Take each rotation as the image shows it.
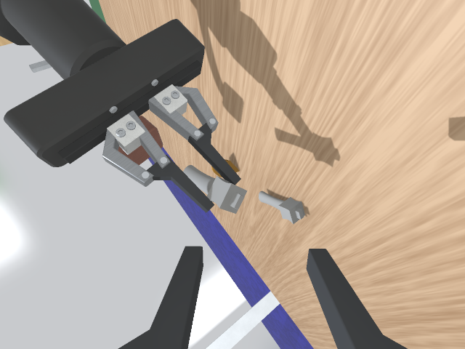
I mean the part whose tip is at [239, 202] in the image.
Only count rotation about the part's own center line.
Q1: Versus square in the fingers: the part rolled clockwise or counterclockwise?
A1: Counterclockwise
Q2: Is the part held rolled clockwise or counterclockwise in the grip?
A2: Counterclockwise
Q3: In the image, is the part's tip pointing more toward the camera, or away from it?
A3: Toward
